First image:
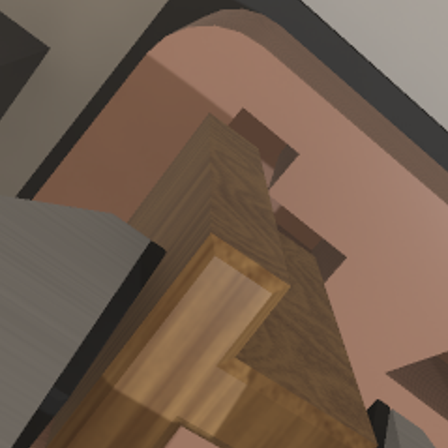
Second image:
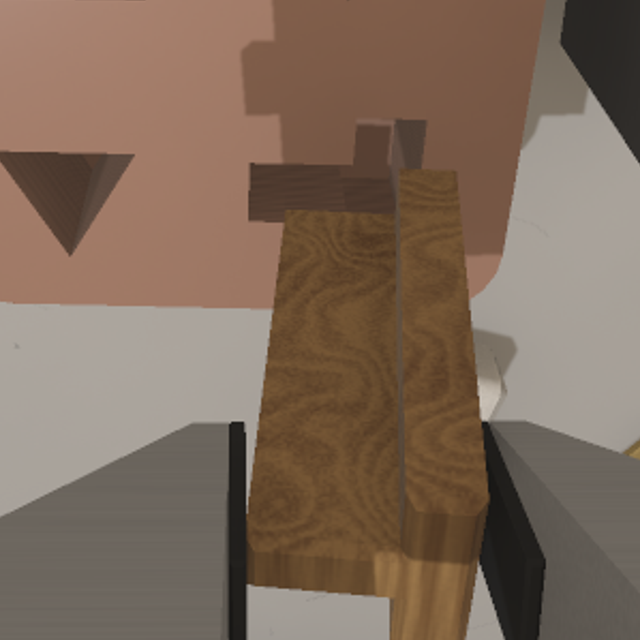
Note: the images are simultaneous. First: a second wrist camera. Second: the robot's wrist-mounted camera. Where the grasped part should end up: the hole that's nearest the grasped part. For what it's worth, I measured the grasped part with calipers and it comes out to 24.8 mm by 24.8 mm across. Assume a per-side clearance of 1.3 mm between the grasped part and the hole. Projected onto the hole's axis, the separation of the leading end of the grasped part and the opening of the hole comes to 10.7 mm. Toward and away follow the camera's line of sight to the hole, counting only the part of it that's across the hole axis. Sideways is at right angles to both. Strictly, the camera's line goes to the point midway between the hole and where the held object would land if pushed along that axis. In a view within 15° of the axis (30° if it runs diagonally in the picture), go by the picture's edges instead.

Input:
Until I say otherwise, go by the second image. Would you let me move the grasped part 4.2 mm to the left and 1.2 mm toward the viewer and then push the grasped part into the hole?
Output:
Not yet. Swing the grasped part's tail end 7° to the right and 3° toward the viewer, pivoting on its tip. Then make that move, and push it straight in.
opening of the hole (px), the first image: (259,229)
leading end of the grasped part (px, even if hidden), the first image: (230,228)
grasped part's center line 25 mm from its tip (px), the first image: (235,282)
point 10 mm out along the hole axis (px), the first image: (253,247)
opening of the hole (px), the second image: (333,194)
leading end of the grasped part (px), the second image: (366,230)
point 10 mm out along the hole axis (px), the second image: (337,226)
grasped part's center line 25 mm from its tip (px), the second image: (364,337)
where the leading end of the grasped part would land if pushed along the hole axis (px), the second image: (360,196)
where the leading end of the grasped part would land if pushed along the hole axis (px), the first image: (238,210)
